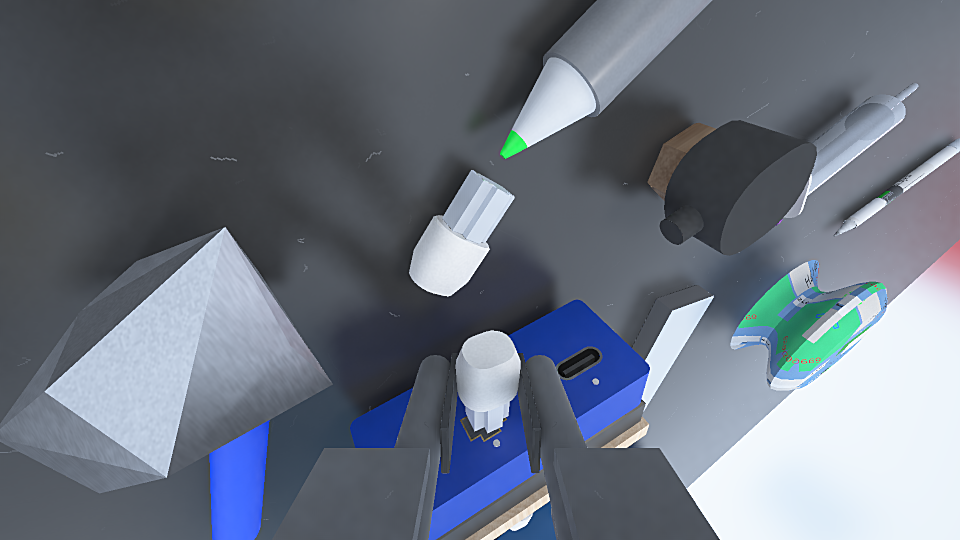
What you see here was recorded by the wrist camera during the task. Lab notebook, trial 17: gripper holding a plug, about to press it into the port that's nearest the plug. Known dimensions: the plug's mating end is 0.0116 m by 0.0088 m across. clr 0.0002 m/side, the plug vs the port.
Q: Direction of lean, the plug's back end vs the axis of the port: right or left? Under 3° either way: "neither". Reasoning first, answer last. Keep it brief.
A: Leading end at [487, 415]
30 mm back along its center line: [488, 354]
If it were straight, that would be at [471, 362]
The difference has a component of 19.0 px right
At about 3.83 px/mm, that's 19.0 / 3.83 = 5.0 mm
Its back end leans asin(5.0 / 30) = 10° that way, so its leading end points left
So: Right
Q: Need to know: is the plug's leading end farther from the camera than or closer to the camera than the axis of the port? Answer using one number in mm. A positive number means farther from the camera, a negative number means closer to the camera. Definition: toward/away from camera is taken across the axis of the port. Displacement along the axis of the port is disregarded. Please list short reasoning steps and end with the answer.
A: Leading end at [487, 415], port at [483, 419]
Gap along the axis ≈ 1.5 mm
Pushed straight in, it lands at [487, 417]
Its miss has a component of 1.0 px farther from the camera
Scale that way ≈ 3.04 px/mm
Offset = 1.0 / 3.04 = 0.3 mm
So: 0.3
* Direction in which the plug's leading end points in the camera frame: [0.00, 0.77, 0.64]
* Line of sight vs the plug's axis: 30°
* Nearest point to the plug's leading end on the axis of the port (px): [482, 417]
